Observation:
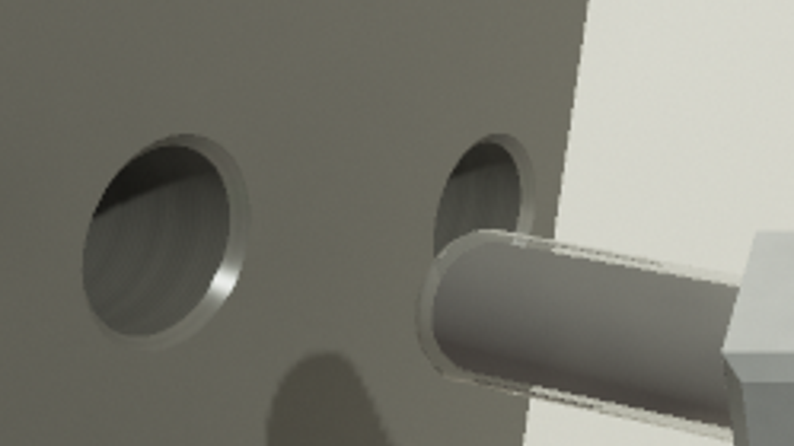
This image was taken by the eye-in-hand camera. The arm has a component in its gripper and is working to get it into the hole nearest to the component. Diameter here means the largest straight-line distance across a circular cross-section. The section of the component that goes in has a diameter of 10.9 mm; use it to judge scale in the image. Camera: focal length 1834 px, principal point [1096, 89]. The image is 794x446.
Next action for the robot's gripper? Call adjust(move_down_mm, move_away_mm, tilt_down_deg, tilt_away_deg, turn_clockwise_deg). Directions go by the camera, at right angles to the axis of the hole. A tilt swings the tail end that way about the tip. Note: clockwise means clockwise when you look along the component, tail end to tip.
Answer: adjust(0.1, -3.9, 0, 8, 0)
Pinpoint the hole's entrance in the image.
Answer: [170, 243]
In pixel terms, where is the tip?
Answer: [465, 302]
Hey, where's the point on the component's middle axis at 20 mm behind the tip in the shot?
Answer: [701, 350]
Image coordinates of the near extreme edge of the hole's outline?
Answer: [99, 228]
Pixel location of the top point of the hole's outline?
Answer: [198, 149]
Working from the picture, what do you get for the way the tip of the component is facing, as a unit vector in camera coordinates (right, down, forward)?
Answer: [-0.92, -0.12, 0.38]
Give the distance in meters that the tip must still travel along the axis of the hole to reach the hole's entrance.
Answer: 0.0220 m
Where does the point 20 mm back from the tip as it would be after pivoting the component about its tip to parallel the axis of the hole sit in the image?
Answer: [719, 355]
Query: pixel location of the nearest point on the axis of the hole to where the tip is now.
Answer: [434, 297]
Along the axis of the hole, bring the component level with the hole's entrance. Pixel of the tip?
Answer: [208, 249]
